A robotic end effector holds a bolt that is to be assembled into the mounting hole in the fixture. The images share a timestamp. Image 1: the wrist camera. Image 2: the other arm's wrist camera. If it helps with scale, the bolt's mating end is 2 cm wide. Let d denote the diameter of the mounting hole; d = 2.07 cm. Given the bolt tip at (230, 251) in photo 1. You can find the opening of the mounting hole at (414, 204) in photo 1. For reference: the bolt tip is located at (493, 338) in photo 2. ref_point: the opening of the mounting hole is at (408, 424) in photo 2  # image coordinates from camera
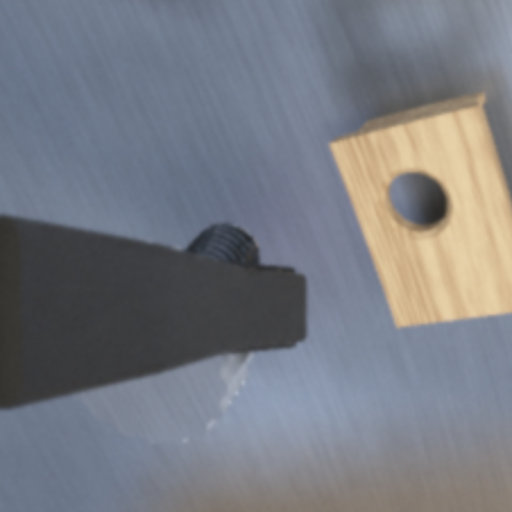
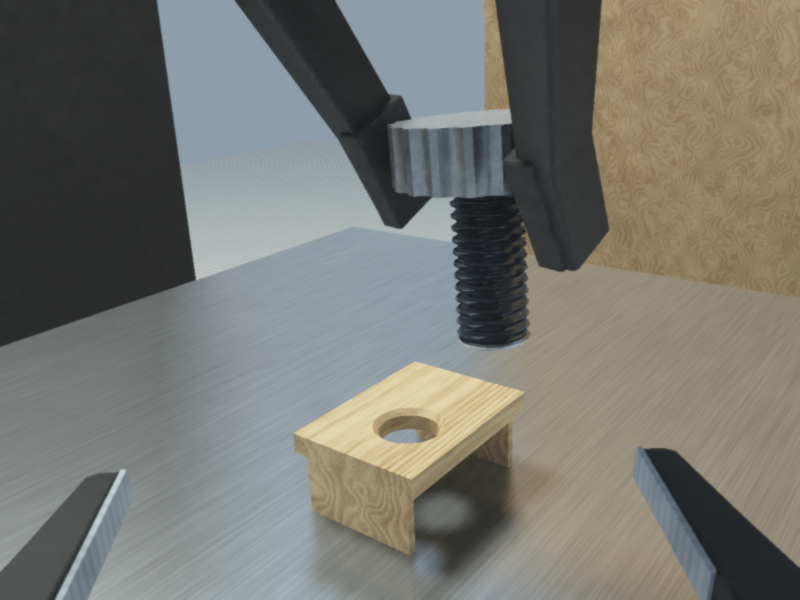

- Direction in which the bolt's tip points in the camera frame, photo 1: [0.40, -0.57, 0.71]
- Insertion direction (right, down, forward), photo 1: [0.46, -0.57, 0.68]
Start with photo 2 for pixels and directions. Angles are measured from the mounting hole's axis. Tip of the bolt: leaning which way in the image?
Right
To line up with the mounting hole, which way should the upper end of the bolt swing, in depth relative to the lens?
Toward the lens
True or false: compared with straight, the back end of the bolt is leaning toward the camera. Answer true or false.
false
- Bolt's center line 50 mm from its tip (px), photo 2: (484, 153)
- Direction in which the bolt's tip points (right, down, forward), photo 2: [0.08, 0.95, 0.31]
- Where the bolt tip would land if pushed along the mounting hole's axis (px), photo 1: (289, 193)
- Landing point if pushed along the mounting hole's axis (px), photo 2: (493, 481)
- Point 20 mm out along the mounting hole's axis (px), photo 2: (406, 371)
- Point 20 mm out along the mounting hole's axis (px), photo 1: (398, 229)
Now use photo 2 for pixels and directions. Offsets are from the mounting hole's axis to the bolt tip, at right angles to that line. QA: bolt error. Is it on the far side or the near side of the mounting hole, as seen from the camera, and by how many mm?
Near side, 34.1 mm
